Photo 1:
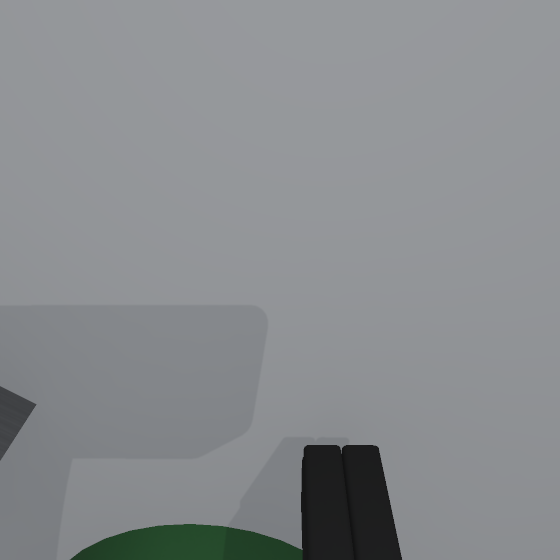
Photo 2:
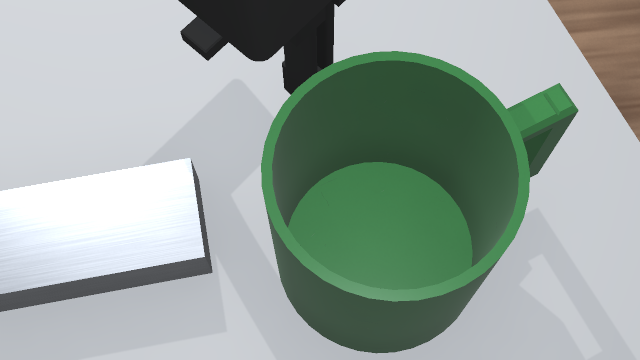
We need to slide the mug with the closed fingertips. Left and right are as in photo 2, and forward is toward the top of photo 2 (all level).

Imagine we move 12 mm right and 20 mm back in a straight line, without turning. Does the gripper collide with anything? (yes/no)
yes
